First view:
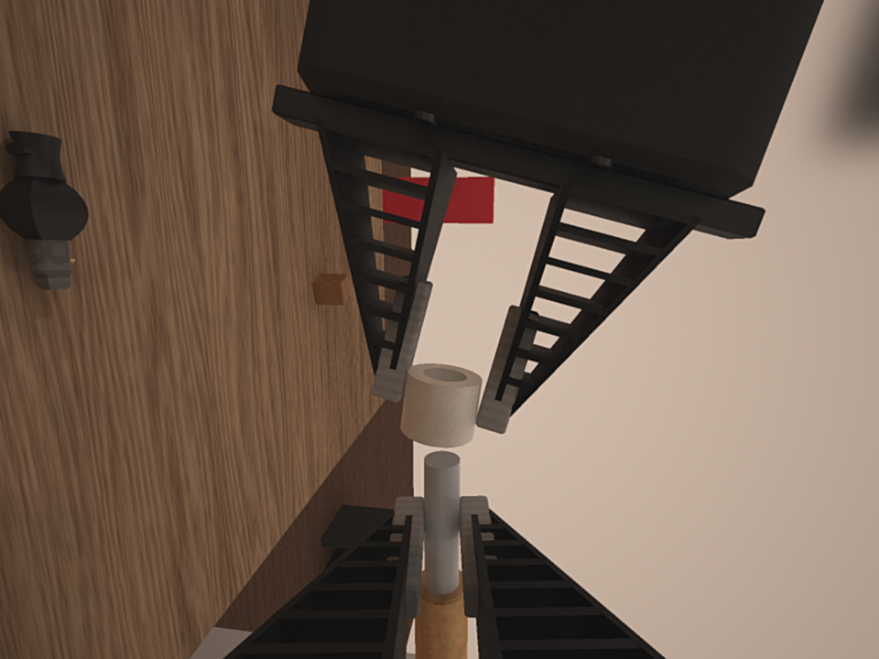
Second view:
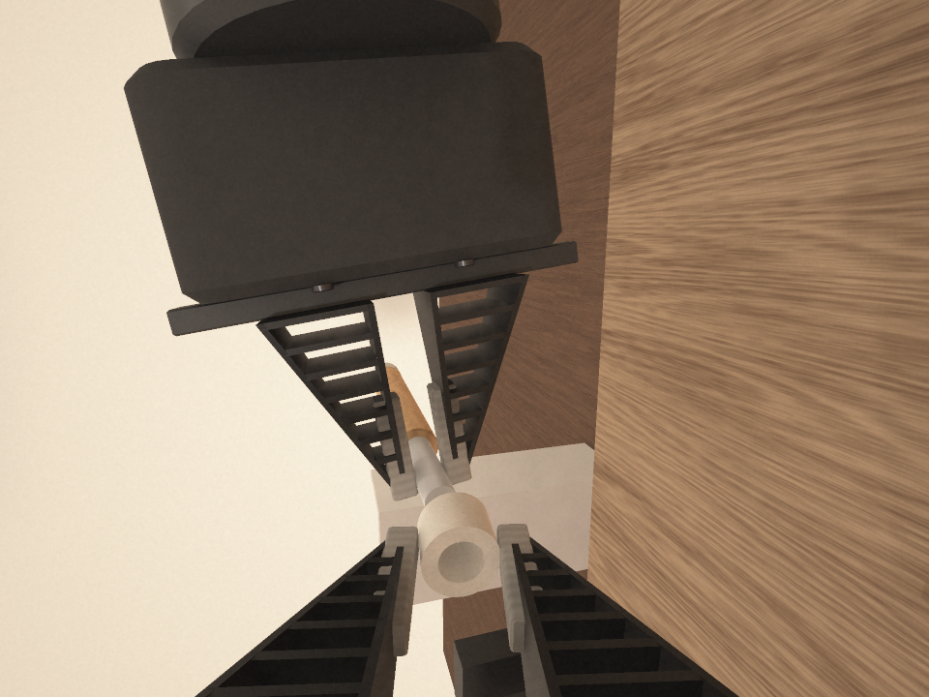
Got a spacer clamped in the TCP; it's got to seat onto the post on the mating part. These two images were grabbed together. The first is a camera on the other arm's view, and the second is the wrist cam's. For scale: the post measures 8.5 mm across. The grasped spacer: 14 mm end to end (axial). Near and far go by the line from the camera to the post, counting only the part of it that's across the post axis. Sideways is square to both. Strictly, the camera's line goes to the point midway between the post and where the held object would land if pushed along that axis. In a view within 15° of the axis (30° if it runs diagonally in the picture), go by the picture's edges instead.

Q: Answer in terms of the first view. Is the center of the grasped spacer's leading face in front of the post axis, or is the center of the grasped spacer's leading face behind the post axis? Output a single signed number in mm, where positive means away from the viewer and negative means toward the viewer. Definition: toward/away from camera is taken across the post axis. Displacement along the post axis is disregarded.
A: +3.3

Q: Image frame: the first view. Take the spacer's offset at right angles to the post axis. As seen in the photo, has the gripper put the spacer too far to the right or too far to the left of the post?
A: It has put it too far to the left.

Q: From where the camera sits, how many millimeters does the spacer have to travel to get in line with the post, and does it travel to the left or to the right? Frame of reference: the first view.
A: 1.2 mm, to the right

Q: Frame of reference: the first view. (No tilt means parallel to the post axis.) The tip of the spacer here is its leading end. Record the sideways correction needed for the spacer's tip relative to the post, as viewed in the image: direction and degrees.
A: Right, 7°
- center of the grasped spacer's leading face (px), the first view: [437, 431]
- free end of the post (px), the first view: [442, 459]
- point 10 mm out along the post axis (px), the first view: [442, 419]
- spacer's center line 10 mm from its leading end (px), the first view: [442, 391]
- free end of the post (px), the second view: [441, 501]
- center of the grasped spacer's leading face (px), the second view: [453, 523]
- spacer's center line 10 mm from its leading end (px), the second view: [458, 550]
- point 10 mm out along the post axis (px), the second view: [451, 523]
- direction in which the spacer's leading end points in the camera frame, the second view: [-0.17, -0.24, 0.96]
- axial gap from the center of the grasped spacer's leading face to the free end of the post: 5.5 mm
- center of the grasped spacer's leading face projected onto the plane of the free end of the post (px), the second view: [447, 511]
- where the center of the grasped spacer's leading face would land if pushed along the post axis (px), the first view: [437, 452]

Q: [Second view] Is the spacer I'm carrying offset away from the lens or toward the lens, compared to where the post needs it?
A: It's offset away from the lens.

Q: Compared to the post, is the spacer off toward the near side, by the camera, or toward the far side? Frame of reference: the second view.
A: Toward the far side, 3.5 mm.
